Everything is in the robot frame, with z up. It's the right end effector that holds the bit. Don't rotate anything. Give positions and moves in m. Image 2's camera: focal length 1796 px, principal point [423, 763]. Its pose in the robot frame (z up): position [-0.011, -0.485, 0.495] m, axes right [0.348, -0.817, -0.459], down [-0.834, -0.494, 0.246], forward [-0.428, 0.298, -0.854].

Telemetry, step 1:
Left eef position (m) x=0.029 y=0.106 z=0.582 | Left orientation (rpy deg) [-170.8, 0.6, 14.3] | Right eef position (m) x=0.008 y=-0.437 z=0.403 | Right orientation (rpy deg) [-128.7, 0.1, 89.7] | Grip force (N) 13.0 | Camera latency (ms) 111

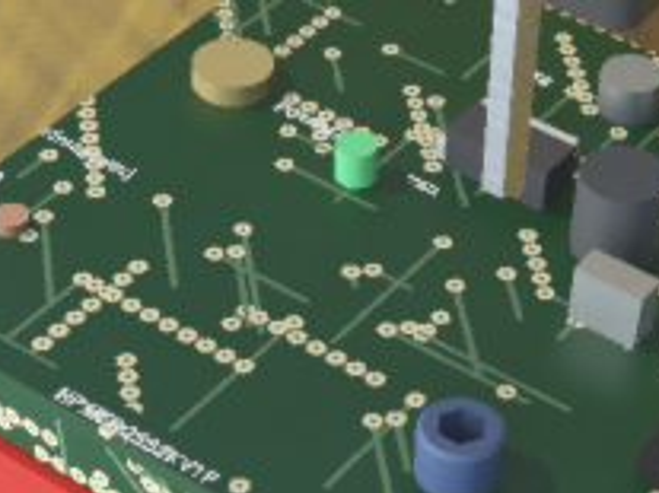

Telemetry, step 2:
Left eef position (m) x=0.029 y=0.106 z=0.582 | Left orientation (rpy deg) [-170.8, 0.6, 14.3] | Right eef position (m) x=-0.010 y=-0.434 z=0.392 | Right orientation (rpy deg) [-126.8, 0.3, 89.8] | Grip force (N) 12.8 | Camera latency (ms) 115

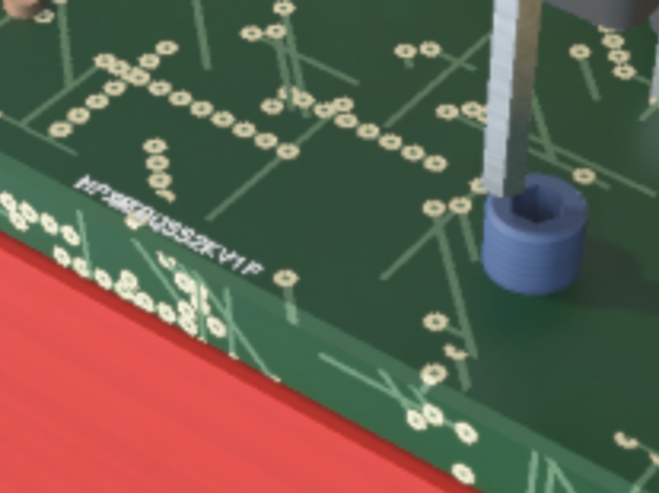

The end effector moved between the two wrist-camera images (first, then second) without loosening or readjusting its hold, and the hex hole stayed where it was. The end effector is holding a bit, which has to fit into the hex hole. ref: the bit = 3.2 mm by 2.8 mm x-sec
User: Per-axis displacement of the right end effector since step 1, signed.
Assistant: x=-0.018 y=0.003 z=-0.011
